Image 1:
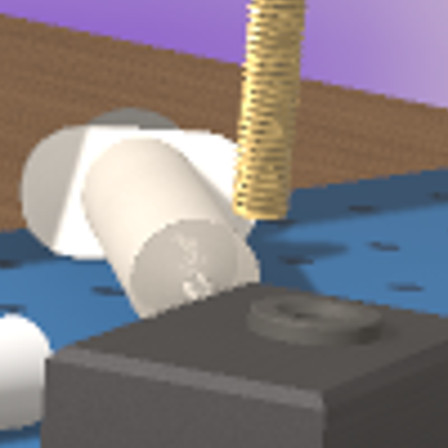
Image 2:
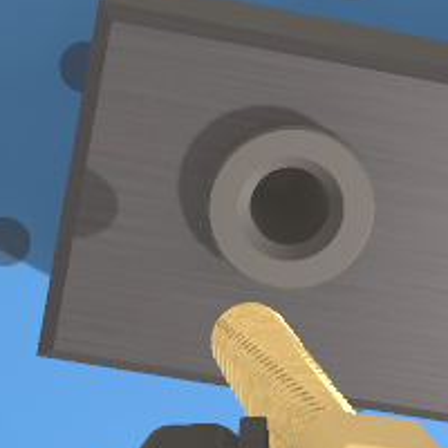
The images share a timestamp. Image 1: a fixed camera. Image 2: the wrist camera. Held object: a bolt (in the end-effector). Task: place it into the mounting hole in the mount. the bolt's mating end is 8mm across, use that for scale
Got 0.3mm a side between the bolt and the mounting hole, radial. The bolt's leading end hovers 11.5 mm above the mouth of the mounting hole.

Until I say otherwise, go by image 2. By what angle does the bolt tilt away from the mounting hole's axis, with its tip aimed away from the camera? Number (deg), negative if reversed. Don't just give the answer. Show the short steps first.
If it were straight, the bolt would be seen about 20° from end-on
It's seen about 20° from end-on
Its rear end leans 20 - 20 = 0°
Answer: 0
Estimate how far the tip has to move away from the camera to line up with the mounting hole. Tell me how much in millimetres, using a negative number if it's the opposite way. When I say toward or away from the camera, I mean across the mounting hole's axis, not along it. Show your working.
Image 2: tip at [248, 338], mounting hole at [290, 209]
Image 1: tip at [259, 211], mounting hole at [317, 310]
Let g be the gap along the axis, d the offset away from image 2's camera, and s the offset to the right in image 2
s ≈ -7.8 mm
In image 2 it looks 10.7 mm out along the axis: 0.26 g + 0.96 d + 0.09 s = 10.7
In image 1 it looks 12.8 mm out along the axis: 0.98 g - 0.01 d - 0.21 s = 12.8
Solving: g = 11.5 mm, d = 8.8 mm
Answer: -8.8
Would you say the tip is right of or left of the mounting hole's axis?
Left
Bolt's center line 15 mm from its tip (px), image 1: [268, 106]
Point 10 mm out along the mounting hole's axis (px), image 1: [323, 238]
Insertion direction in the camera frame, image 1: [-0.08, 0.96, 0.26]
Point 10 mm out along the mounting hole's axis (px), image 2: [300, 234]
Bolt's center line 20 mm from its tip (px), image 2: [292, 404]
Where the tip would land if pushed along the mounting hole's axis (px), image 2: [241, 303]
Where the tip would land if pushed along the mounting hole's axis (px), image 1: [252, 294]
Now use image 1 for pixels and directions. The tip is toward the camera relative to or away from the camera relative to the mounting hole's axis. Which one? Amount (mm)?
7.6 mm away
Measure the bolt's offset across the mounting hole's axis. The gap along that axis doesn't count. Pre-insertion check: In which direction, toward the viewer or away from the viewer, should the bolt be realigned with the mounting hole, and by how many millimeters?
Toward the viewer, 7.6 mm
